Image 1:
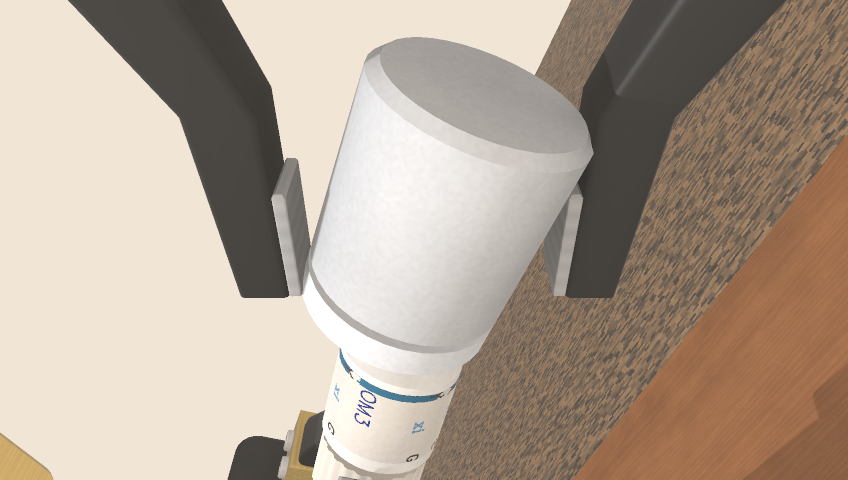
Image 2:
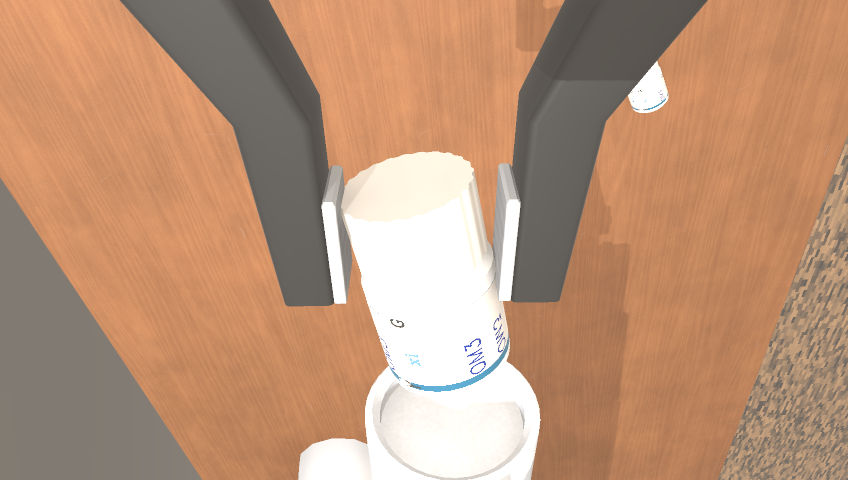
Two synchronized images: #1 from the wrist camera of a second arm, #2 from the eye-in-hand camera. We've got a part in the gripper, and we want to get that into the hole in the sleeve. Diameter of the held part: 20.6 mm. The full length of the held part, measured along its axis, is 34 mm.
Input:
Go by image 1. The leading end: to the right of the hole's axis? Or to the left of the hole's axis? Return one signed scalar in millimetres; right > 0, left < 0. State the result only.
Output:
+4
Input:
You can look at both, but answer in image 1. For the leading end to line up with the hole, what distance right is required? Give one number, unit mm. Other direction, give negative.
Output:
-4
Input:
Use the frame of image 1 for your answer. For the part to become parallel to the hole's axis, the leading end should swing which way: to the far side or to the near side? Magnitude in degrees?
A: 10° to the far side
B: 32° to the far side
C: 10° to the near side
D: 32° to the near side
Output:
C
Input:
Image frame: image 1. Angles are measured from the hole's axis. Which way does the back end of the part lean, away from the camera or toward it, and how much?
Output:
Toward the camera, 10 degrees.
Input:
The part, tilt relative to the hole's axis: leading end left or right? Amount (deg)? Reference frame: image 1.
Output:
Left, 7°
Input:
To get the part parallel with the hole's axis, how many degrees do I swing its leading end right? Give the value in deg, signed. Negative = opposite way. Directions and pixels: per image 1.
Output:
+7
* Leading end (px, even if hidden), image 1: (406, 337)
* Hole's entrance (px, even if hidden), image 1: (396, 298)
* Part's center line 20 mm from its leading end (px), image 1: (379, 427)
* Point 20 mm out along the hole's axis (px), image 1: (363, 377)
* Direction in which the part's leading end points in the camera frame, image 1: [0.25, -0.87, -0.42]
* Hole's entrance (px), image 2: (452, 407)
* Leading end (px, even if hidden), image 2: (451, 358)
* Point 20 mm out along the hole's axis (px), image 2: (454, 324)
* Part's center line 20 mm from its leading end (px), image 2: (426, 264)
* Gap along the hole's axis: 8 mm
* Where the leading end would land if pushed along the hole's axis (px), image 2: (450, 388)
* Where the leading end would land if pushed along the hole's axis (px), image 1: (421, 305)
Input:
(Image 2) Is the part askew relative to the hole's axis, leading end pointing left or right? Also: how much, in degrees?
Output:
Right, 12°
